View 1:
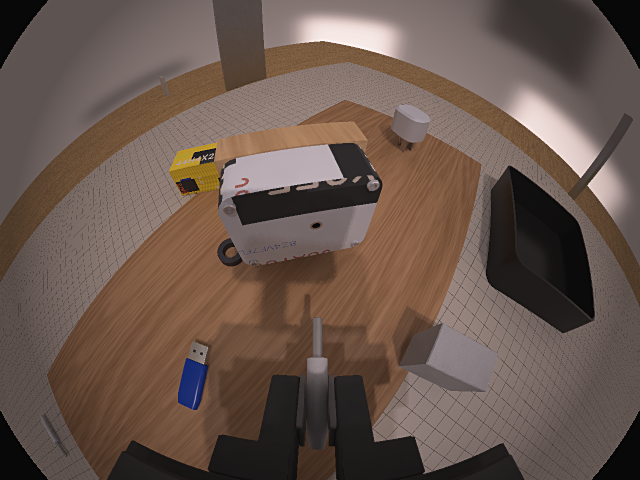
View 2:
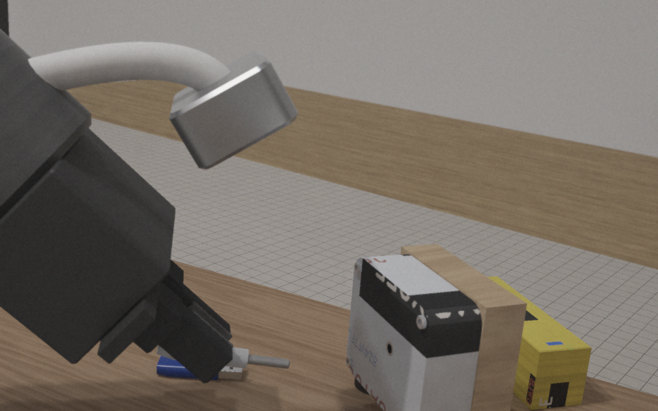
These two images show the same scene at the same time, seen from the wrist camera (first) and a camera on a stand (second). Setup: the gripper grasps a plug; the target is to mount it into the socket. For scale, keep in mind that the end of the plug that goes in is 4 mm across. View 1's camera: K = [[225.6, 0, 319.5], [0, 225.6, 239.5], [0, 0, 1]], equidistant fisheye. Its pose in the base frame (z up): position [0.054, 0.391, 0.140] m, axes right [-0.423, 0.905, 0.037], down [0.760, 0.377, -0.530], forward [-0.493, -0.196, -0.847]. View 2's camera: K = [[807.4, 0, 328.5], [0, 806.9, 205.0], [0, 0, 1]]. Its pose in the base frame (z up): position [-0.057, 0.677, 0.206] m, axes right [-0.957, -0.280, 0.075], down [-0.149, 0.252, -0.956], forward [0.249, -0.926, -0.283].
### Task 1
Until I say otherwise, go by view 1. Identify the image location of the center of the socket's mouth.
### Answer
(316, 225)

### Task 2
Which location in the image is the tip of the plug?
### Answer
(317, 317)

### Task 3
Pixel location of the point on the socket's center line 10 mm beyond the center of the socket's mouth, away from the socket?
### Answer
(321, 242)

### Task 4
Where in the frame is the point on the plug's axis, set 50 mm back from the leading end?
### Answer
(317, 437)

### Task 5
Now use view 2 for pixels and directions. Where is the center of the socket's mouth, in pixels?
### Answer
(389, 348)

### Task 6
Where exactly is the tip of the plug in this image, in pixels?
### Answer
(289, 364)

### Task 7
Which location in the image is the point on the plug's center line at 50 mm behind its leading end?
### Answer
(169, 349)

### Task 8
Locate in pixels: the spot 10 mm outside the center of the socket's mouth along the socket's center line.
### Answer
(368, 351)

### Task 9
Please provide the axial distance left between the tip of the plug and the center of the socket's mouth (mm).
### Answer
42 mm

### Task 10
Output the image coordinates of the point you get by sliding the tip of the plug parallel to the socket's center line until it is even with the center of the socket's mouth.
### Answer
(378, 352)

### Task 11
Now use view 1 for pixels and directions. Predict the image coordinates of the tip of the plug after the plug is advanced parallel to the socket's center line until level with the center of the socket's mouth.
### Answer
(298, 236)

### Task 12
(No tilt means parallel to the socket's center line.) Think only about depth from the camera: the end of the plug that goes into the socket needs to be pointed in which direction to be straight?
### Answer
Toward the camera

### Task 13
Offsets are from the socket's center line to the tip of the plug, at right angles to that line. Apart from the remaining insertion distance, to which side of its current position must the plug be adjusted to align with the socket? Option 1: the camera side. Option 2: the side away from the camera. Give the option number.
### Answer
1

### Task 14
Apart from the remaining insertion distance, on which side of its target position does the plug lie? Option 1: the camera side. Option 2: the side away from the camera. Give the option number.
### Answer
2

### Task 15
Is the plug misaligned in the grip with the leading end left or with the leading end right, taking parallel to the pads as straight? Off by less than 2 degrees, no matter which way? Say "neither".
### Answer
neither

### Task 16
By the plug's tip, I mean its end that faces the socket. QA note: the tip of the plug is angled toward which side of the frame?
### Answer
Right

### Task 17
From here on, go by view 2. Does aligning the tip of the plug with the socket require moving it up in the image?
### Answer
yes

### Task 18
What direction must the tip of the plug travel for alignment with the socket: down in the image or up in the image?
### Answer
up
